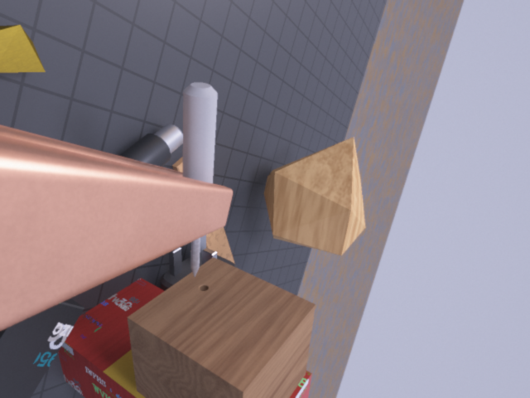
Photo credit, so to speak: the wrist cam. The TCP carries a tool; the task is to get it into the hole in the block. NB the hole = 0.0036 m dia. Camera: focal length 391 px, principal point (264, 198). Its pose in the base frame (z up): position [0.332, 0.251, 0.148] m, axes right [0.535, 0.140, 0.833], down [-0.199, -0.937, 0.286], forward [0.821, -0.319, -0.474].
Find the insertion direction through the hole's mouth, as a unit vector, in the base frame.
[0.15, -0.99, 0.00]

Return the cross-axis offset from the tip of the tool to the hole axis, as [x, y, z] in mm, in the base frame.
[6.1, 1.0, -1.1]

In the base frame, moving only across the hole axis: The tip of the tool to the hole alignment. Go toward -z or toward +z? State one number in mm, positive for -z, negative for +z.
+1.1

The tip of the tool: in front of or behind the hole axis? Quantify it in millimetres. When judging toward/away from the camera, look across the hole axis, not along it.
In front, 5.3 mm

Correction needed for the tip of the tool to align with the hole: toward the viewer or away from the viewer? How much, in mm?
Away, 5.3 mm

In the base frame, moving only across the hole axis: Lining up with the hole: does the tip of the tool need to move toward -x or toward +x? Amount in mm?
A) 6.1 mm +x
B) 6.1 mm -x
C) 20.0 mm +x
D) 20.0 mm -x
A

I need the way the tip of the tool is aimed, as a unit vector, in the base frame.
[0.19, -0.98, -0.10]

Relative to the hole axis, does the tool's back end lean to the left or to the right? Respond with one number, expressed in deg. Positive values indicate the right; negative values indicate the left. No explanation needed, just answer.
+2.7

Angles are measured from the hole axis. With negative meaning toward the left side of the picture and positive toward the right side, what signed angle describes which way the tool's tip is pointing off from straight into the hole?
-2.7°

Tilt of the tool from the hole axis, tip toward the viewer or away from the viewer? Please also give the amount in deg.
Away, 5.3°
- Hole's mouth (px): (203, 287)
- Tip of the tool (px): (194, 276)
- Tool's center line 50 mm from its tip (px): (198, 156)
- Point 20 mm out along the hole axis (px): (203, 245)
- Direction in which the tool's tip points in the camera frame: [-0.12, 0.85, 0.51]
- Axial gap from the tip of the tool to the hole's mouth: 9.9 mm
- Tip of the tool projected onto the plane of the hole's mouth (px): (195, 297)
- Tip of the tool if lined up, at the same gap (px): (203, 267)
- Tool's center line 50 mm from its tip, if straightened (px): (190, 151)
